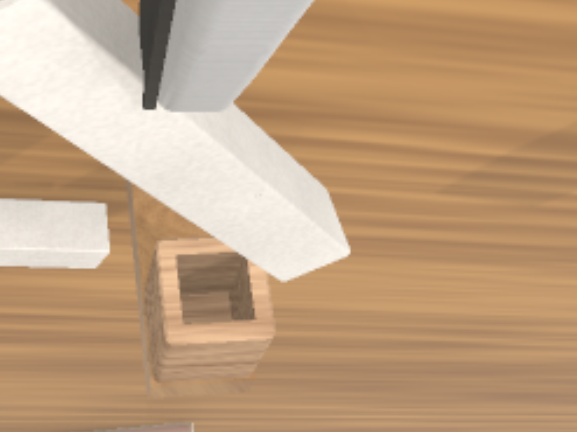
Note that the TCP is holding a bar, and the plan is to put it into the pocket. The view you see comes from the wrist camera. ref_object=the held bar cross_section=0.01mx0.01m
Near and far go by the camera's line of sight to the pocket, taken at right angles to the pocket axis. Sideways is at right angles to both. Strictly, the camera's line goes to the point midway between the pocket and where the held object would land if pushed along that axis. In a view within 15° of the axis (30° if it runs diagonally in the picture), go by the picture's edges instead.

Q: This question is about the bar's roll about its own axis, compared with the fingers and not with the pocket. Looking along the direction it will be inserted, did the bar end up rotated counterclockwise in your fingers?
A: Yes

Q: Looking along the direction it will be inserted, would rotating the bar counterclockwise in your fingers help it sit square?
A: No

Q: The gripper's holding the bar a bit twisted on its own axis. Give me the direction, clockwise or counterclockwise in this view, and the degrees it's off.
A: Counterclockwise, 15°

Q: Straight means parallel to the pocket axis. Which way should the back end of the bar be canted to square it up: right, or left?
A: It should be canted right.

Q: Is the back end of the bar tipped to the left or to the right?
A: left

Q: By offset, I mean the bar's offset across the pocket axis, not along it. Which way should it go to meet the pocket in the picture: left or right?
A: Left

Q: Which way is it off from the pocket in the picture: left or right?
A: Right

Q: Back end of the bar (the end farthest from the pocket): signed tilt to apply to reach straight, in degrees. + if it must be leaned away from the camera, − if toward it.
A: 17°

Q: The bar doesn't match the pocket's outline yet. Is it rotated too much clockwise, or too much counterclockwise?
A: It's rotated too much counterclockwise.

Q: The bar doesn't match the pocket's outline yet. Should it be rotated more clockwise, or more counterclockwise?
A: It should be rotated more clockwise.

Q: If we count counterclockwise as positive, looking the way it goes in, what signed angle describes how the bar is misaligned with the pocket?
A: 11°
